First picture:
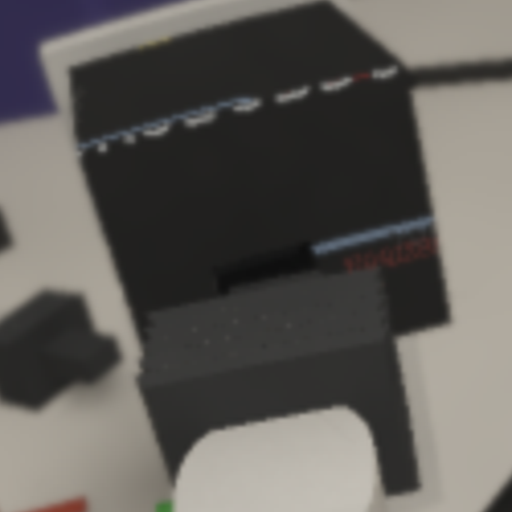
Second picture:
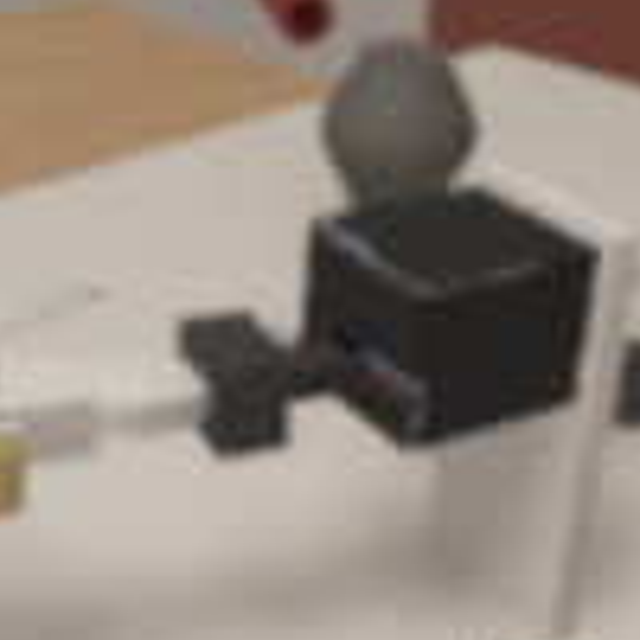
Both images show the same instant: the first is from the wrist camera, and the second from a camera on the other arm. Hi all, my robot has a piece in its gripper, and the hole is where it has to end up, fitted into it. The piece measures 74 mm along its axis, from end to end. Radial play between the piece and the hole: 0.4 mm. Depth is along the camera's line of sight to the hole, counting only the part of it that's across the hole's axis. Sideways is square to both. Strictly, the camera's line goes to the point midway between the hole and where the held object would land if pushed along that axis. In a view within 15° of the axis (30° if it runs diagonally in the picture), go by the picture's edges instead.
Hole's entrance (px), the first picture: (268, 284)
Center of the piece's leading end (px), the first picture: (282, 302)
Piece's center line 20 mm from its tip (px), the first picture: (282, 418)
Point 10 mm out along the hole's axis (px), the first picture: (288, 331)
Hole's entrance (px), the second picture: (346, 354)
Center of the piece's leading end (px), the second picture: (341, 366)
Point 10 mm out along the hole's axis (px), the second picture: (290, 368)
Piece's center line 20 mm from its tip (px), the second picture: (215, 385)
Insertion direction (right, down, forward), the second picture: [0.87, -0.20, 0.45]
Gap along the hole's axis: 1.3 mm
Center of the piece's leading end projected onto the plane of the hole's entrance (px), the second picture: (348, 364)
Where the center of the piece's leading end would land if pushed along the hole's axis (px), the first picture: (280, 296)
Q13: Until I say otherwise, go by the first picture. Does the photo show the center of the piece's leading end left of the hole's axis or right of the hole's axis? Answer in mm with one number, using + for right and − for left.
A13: 0.5
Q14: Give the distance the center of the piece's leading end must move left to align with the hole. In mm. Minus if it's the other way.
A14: 0.5
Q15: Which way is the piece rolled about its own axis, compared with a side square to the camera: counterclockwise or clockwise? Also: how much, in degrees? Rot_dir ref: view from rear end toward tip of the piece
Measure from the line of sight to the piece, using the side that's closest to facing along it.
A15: 13 degrees counterclockwise
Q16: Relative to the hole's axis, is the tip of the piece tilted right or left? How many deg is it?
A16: 10 degrees right
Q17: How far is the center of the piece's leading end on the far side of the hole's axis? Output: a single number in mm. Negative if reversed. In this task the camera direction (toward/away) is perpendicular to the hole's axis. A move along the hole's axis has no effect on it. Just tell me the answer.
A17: 1.6
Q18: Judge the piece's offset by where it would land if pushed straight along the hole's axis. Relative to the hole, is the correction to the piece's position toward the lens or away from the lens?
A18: Toward the lens
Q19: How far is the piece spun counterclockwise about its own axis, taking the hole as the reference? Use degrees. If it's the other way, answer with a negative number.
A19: 0
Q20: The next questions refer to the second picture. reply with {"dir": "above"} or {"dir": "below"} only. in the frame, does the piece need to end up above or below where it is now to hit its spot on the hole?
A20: {"dir": "above"}
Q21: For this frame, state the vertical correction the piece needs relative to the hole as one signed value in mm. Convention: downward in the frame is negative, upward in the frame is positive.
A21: +1.6 mm
